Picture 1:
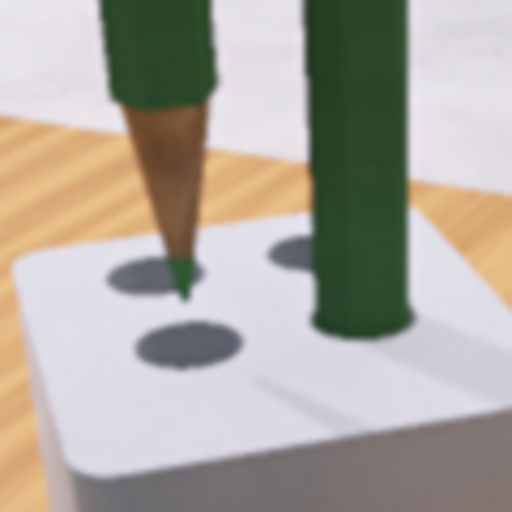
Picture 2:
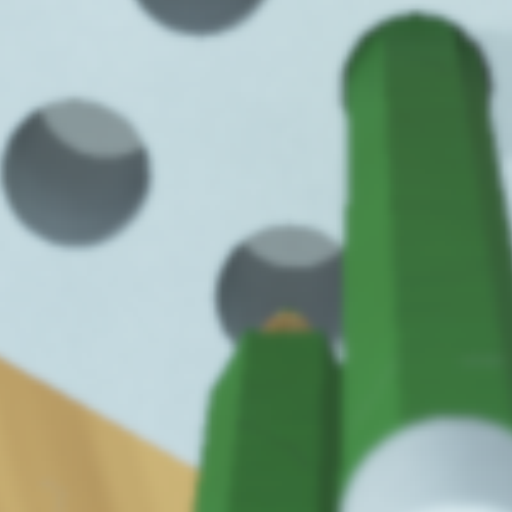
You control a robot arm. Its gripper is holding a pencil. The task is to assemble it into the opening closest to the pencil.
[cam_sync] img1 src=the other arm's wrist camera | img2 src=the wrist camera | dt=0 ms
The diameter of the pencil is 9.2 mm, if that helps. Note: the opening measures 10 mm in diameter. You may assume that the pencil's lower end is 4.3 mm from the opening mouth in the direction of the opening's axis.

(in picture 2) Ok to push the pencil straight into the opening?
Yes. It's lined up and straight, so guide it straight in.
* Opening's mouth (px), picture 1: (189, 344)
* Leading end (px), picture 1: (185, 300)
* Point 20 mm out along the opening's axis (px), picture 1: (169, 126)
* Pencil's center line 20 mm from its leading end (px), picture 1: (162, 75)
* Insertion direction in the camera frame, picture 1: [0.04, 0.84, 0.53]
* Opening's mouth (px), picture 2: (289, 298)
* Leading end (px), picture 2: (289, 314)
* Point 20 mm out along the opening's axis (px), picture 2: (283, 377)
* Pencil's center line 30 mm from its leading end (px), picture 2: (280, 449)
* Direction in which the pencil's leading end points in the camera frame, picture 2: [0.01, -0.36, 0.93]
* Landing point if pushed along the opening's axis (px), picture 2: (290, 298)
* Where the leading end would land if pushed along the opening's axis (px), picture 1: (189, 345)
